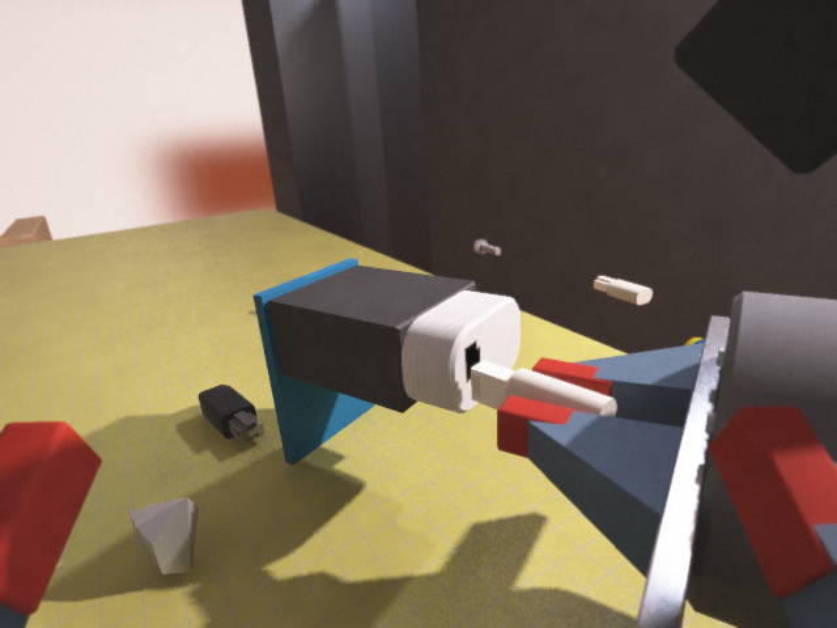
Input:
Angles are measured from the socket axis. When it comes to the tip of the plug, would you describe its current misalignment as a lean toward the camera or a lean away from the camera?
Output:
Away

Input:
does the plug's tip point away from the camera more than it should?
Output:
yes

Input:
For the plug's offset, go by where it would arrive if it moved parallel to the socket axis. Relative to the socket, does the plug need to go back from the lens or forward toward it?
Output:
Back from the lens, 3.6 mm.

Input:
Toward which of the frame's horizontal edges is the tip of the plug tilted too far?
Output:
Toward the top edge

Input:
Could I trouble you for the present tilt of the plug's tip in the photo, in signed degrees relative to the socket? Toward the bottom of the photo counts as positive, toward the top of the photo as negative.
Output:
-5°

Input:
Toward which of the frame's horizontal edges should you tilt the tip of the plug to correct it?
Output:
Toward the bottom edge

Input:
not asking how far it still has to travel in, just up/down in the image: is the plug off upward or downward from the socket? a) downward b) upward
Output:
a

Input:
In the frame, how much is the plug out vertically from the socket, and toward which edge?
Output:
5.4 mm, toward the bottom edge

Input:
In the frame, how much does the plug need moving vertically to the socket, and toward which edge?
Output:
5.4 mm, toward the top edge
